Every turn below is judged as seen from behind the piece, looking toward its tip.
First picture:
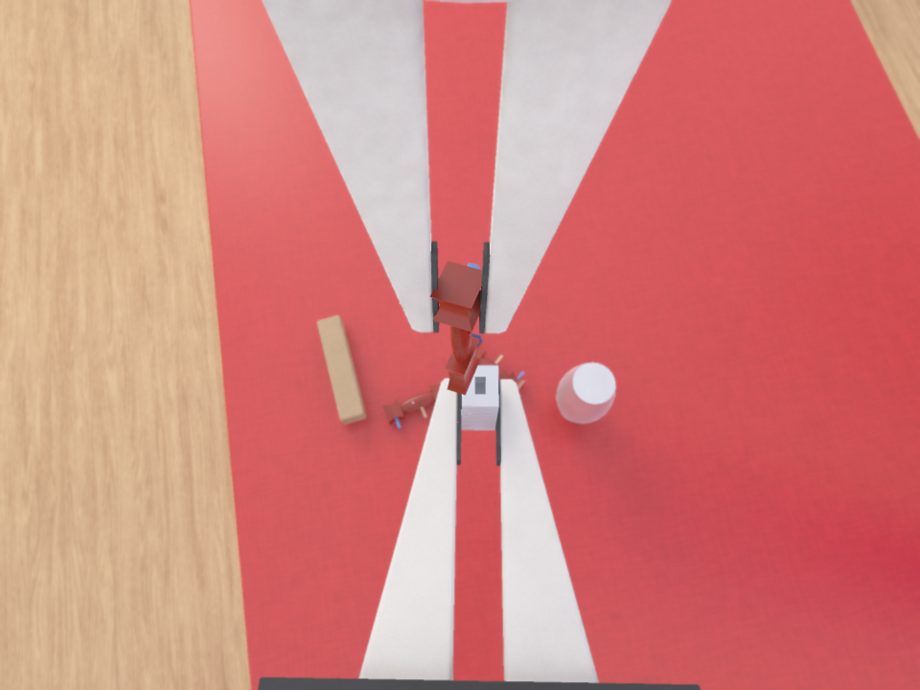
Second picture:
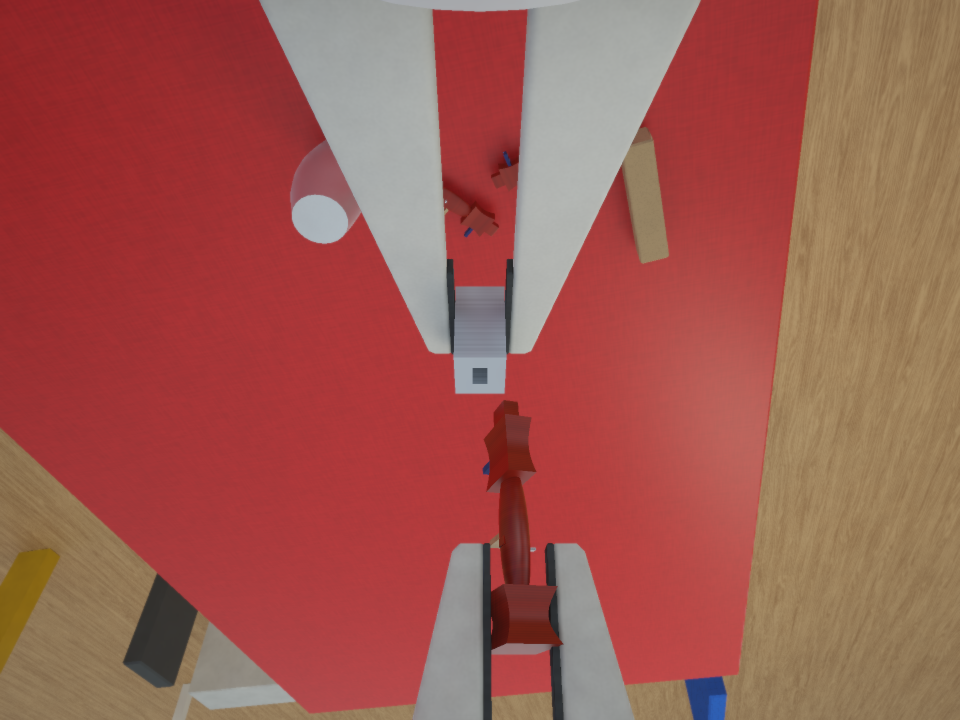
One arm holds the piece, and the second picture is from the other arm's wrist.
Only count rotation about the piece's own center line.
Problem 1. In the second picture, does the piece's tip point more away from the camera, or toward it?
Away

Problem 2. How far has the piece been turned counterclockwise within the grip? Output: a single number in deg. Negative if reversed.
-20

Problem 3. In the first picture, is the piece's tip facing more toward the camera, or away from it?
Away
